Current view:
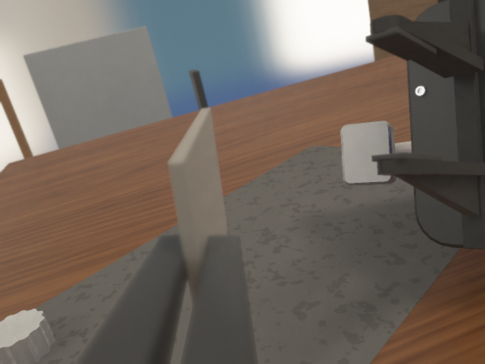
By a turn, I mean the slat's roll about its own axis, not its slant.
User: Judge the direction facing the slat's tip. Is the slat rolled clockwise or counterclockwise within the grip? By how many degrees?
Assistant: Clockwise, 6.8°
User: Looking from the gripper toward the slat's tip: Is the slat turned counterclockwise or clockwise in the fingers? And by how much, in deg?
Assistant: Counterclockwise, 6.8°
